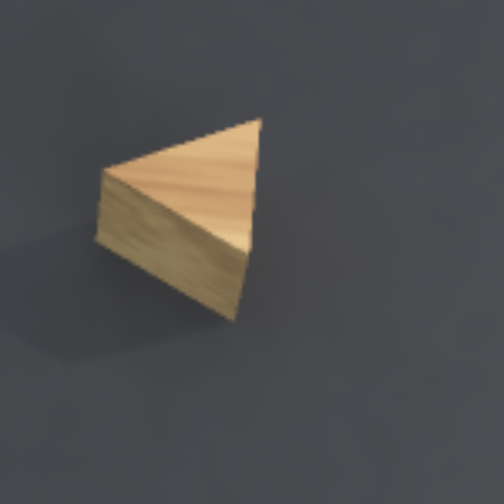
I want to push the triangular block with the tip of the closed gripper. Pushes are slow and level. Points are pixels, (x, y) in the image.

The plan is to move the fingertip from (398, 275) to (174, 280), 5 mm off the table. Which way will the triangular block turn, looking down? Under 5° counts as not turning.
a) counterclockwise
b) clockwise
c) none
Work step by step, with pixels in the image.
In the image, it goes mostly left.
The center of mass is at (197, 216). Projected to the push's height, it's at (193, 242).
The push's line passes below the center of mass.
Pushing left, below the center of mass, turns it clockwise.
Answer: b
